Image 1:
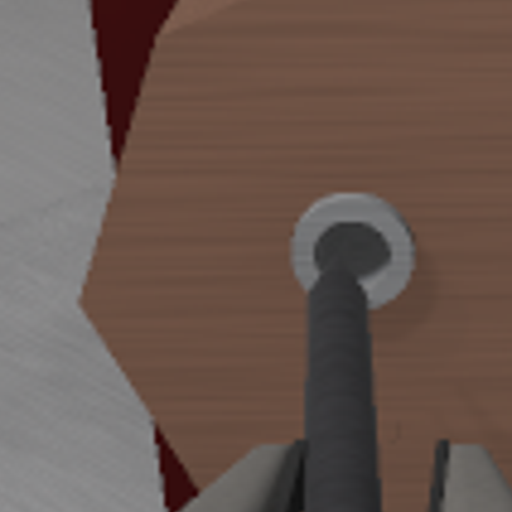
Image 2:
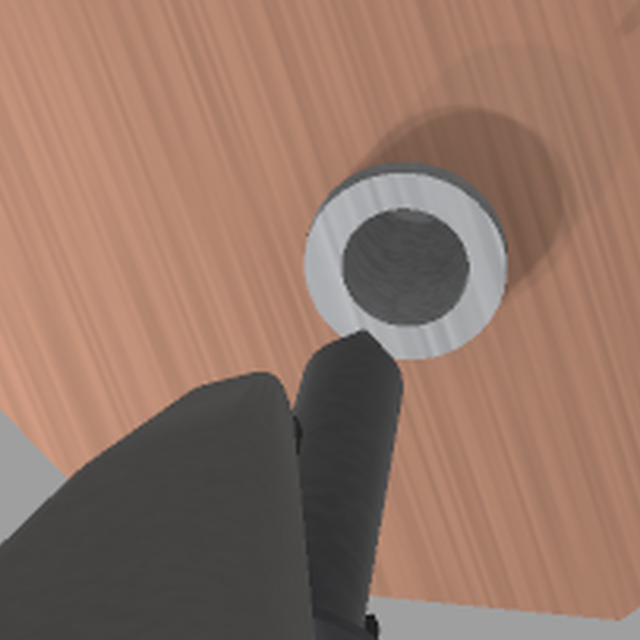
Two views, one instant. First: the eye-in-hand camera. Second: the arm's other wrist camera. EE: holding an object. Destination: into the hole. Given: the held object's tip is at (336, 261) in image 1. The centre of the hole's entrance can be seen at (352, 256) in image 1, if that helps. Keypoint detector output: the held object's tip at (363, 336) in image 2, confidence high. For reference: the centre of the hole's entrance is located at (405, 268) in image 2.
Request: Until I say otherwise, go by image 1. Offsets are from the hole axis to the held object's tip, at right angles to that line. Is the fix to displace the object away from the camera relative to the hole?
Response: Yes
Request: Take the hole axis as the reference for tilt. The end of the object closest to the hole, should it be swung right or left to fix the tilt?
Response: It should be swung right.
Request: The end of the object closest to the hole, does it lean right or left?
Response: It leans left.
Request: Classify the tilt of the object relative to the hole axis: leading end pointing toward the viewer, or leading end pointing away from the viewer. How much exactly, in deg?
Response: toward, 1 degree
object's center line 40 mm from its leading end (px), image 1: (343, 499)
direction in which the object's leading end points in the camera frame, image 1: [-0.13, -0.52, 0.84]
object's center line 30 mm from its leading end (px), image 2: (318, 538)
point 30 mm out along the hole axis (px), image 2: (369, 494)
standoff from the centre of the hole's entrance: 6 mm
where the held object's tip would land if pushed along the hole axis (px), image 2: (371, 293)
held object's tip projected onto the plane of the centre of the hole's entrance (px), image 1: (340, 234)
